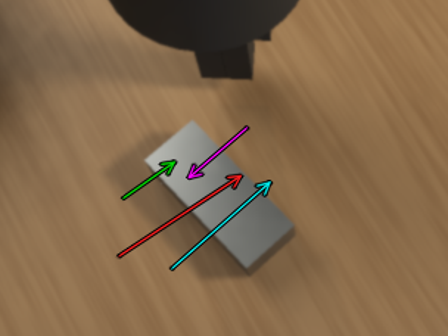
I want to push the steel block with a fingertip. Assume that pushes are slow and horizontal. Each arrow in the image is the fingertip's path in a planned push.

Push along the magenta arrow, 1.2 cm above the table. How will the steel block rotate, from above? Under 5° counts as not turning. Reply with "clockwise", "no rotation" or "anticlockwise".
anticlockwise
